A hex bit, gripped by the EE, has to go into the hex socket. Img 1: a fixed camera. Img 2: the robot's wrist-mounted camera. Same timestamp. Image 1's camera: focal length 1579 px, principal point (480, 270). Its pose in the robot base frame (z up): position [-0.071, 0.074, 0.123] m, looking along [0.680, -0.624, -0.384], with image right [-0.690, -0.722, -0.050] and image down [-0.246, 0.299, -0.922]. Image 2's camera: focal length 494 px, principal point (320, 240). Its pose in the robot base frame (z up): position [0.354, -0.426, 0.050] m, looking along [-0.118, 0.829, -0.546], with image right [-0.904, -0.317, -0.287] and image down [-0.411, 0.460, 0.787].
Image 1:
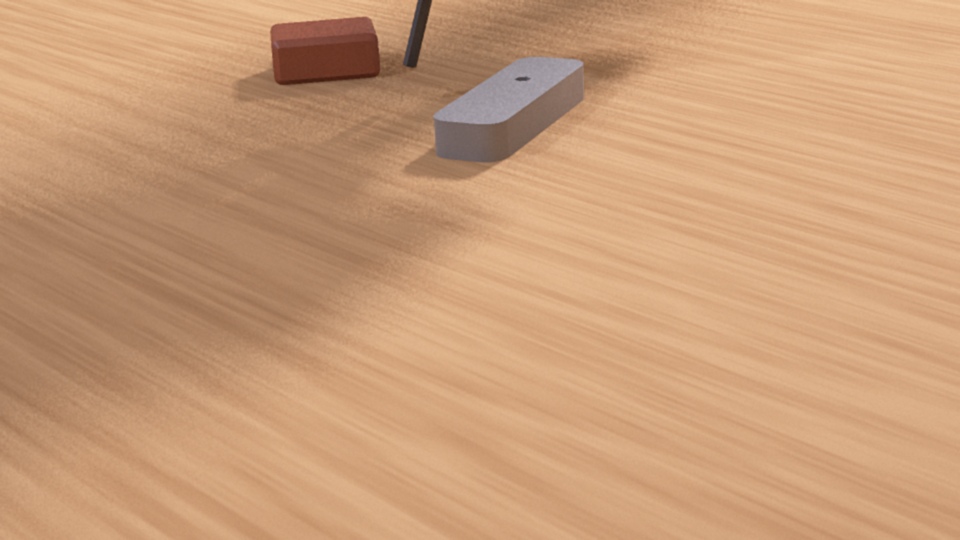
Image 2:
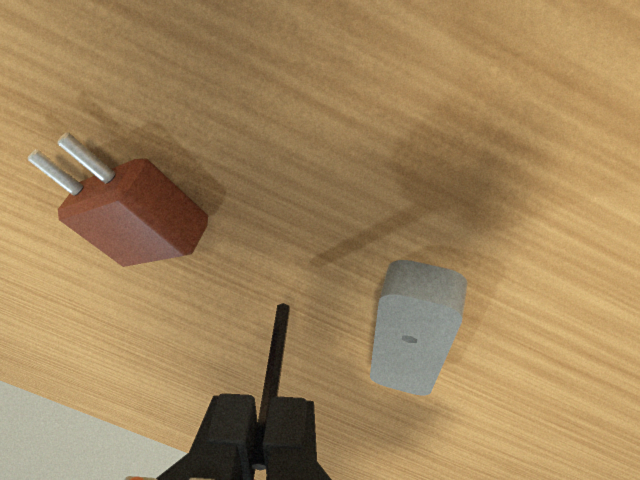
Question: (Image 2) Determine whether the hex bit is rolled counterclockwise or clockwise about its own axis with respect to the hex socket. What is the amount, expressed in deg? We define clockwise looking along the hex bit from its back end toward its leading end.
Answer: Can't tell exactly from this view: somewhere between 4° clockwise and 24° counterclockwise. A closer look or another angle would help.

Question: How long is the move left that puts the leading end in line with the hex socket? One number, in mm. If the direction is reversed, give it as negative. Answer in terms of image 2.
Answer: -44

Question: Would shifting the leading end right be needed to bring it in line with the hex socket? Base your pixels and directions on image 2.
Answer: yes

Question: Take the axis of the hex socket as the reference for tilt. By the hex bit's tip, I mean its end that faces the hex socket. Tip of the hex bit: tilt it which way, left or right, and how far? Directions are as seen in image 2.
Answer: 11° to the right

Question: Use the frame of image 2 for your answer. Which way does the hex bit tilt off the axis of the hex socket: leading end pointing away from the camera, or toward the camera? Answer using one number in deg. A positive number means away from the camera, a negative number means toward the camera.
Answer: 13

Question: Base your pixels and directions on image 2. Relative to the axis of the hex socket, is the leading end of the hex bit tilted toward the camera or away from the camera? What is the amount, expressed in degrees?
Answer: away, 13°
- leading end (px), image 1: (409, 66)
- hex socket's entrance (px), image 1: (522, 78)
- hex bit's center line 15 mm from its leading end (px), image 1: (419, 24)
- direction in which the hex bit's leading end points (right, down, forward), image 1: [-0.24, 0.93, 0.29]
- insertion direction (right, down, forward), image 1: [0.05, 0.92, 0.38]
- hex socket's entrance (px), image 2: (409, 339)
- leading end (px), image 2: (283, 307)
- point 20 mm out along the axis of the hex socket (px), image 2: (397, 397)
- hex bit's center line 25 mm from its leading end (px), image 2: (273, 370)
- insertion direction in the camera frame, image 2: [0.29, -0.79, 0.55]
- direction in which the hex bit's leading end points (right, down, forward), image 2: [0.07, -0.68, 0.73]
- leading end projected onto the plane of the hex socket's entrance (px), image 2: (284, 305)
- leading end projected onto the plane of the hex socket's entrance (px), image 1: (409, 68)

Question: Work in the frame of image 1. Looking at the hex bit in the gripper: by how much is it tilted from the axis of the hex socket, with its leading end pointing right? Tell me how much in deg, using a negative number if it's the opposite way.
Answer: -17

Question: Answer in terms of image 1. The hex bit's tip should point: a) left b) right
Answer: b
